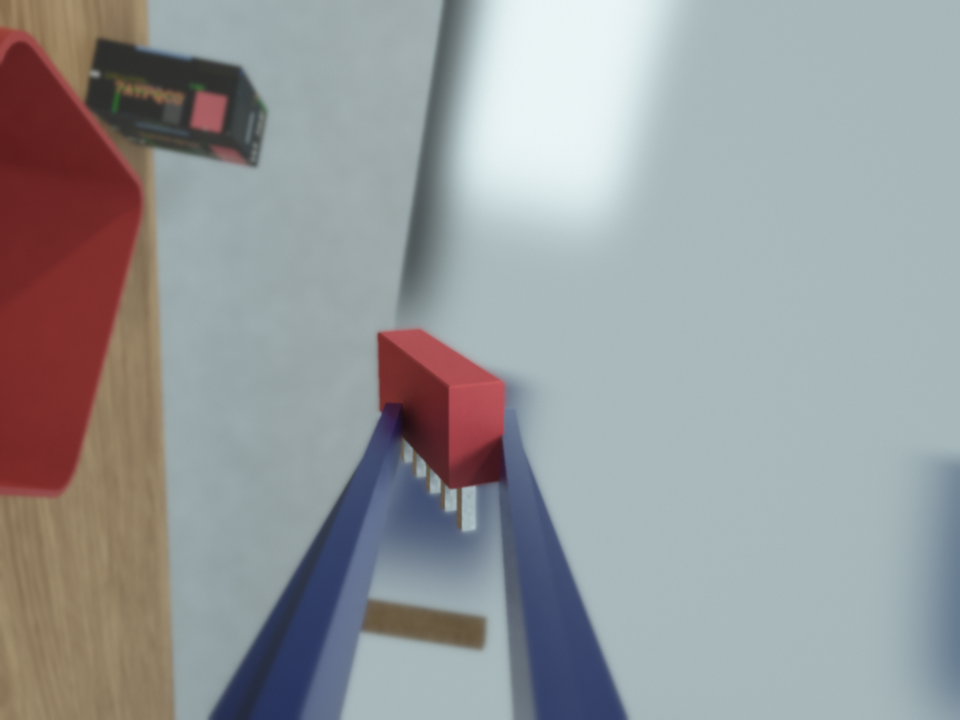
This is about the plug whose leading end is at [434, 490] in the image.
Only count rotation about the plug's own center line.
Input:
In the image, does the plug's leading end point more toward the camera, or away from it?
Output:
away
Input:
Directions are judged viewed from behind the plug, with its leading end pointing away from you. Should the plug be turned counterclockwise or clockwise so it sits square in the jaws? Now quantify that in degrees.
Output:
clockwise, 21 degrees
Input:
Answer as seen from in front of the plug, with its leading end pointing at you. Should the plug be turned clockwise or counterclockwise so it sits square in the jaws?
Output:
counterclockwise
